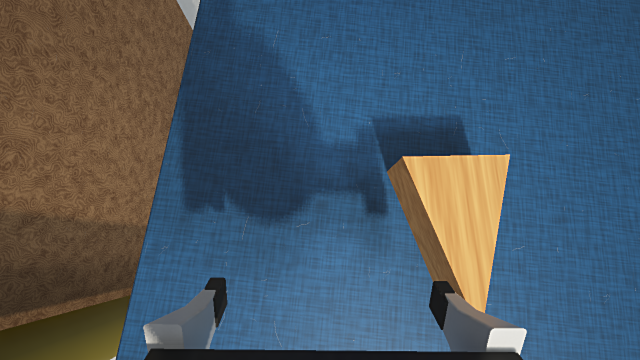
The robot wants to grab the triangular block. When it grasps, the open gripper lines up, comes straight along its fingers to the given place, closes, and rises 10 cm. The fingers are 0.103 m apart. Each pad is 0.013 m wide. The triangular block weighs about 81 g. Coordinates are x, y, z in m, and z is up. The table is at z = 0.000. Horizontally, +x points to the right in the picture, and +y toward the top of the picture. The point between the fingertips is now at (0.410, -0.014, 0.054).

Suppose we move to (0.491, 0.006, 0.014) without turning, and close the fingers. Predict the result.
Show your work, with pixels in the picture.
Open fingertips: (370, 248) and (524, 251)
Their height above the table: 0.014 m
Way in: clear.
The fingers overlap it by 0.032 m from their tips.
Width at the pads: 0.033 m
Once gripped, the pads press on it about 20° from head-on.
Weight: about 81 g
Center of mass: (449, 214)
The pads can hold that.
Answer: It's held firmly, and lifts cleanly.
